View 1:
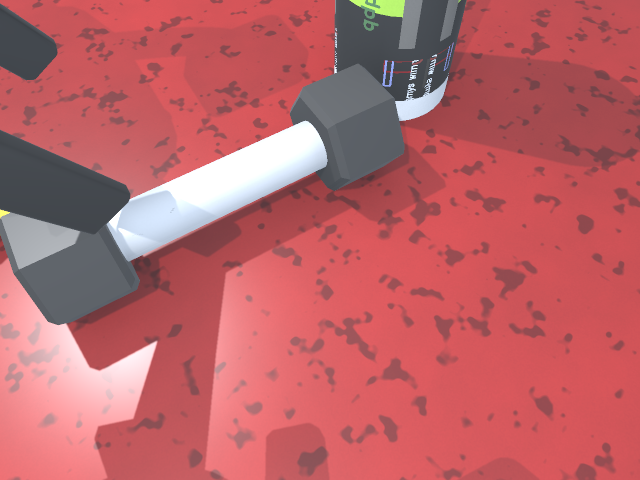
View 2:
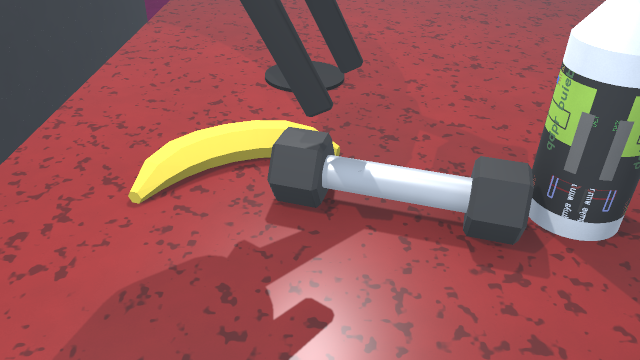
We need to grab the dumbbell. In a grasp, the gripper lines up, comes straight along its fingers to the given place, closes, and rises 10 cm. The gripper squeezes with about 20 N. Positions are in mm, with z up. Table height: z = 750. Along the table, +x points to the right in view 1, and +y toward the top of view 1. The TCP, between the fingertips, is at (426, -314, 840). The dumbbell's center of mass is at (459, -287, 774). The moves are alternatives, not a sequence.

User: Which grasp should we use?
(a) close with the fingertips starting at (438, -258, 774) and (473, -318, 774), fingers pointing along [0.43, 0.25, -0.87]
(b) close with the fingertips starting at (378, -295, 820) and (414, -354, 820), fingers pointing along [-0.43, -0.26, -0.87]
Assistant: (a)

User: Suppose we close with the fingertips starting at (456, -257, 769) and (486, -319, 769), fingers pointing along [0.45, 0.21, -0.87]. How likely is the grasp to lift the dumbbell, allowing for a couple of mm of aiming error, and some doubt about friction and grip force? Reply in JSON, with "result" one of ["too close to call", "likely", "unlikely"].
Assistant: {"result": "likely"}

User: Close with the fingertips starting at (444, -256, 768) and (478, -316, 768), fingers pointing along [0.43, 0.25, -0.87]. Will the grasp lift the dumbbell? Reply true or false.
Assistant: true
